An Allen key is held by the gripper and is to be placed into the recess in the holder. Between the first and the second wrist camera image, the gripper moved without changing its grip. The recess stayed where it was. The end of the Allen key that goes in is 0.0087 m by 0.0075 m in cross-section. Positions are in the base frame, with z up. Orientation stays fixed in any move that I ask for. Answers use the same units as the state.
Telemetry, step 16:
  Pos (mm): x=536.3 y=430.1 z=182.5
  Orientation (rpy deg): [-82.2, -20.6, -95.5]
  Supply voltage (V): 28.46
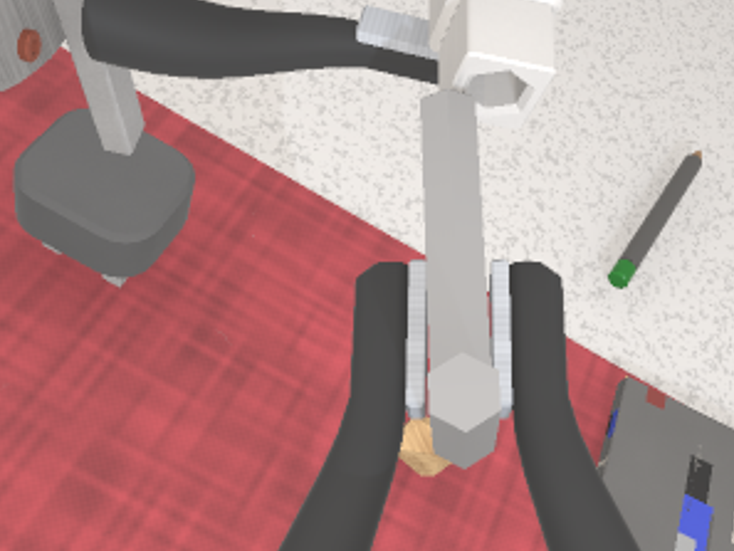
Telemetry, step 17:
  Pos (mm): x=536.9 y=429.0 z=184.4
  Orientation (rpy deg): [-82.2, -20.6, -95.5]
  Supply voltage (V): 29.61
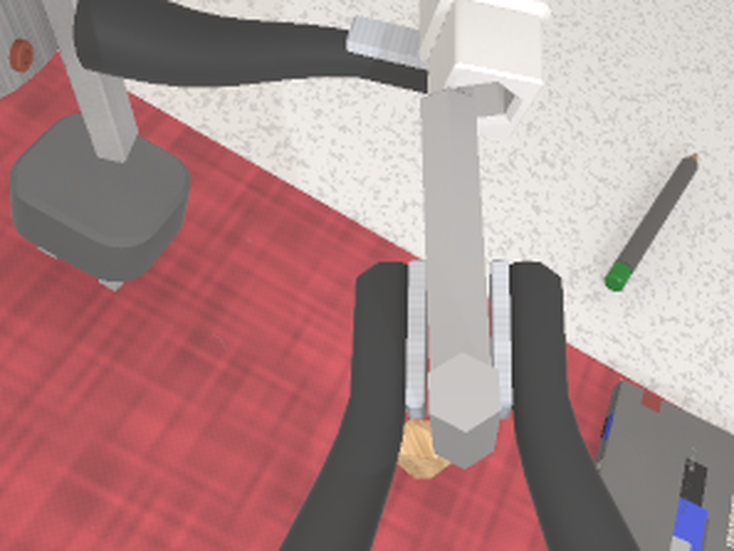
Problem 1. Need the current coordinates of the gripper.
x=536.9 y=429.0 z=184.4
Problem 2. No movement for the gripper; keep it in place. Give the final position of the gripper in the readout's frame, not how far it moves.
x=536.9 y=429.0 z=184.4
